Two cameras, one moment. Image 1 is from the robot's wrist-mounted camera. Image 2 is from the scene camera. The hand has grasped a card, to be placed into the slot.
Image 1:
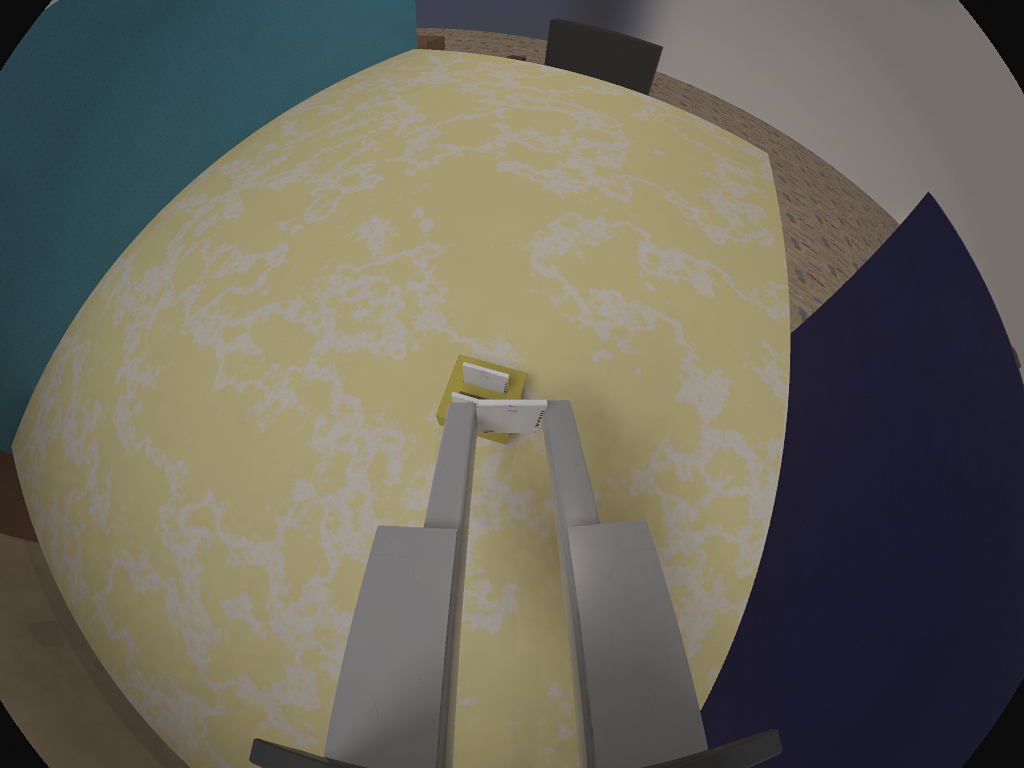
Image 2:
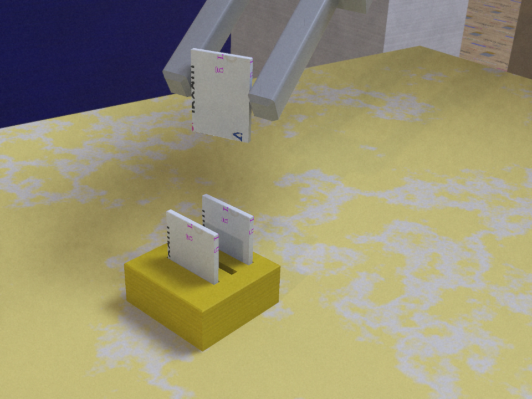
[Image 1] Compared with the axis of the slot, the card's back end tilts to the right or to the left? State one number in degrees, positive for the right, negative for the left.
0
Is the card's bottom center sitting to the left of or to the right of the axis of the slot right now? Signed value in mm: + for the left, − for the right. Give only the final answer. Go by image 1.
-13.5
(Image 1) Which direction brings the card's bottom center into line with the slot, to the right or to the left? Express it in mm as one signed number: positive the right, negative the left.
-13.5
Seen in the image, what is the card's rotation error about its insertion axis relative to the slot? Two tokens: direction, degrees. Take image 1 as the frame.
anticlockwise 17
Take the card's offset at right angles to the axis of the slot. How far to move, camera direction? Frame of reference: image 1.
27.9 mm away from the camera.
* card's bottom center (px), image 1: [506, 430]
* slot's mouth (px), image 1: [480, 399]
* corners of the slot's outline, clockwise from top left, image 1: [459, 390], [503, 403], [502, 408], [458, 395]
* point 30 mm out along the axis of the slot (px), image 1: [480, 375]
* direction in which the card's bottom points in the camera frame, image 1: [-0.06, 0.42, 0.91]
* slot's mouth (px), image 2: [210, 259]
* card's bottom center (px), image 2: [221, 136]
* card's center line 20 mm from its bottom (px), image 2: [221, 85]
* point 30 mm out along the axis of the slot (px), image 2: [209, 186]
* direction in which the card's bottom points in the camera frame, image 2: [-0.03, 0.88, 0.47]
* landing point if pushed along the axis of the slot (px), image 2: [220, 218]
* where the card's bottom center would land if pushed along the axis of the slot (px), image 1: [502, 451]
